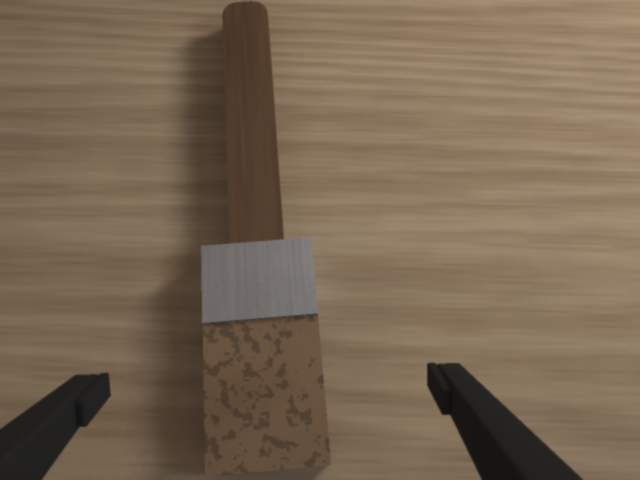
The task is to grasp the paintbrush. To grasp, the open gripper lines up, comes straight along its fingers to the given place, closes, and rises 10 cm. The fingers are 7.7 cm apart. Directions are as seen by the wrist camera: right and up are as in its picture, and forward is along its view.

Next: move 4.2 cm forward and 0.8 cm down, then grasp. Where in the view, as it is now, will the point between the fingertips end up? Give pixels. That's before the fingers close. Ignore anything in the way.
(282, 372)

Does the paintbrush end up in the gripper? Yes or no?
Yes

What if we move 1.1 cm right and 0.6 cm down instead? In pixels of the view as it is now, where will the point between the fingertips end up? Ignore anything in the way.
(313, 404)

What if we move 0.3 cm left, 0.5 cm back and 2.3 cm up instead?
(253, 286)
